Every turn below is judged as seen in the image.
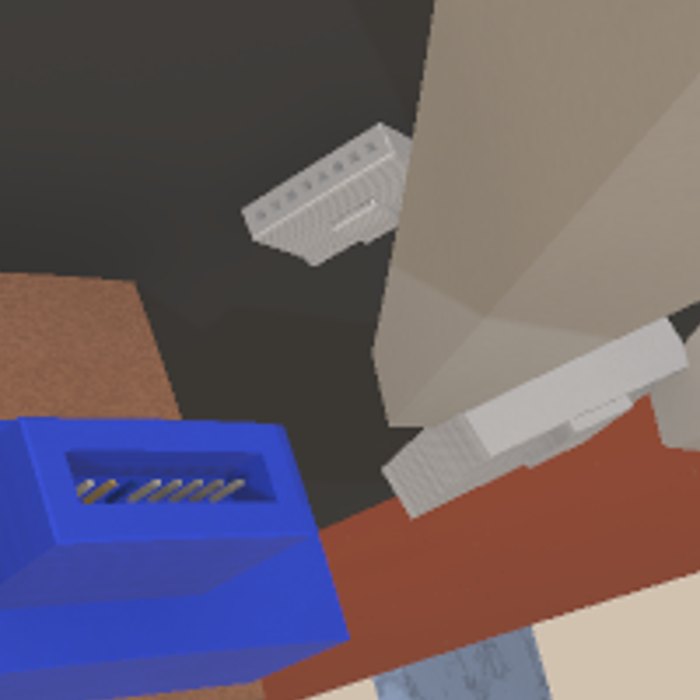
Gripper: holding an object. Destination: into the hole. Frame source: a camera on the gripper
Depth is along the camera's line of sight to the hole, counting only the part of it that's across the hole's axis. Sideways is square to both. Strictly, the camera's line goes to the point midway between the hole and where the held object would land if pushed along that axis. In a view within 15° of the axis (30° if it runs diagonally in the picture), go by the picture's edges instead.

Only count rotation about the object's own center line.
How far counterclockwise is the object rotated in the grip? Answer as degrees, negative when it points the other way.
23.7

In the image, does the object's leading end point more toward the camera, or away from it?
away
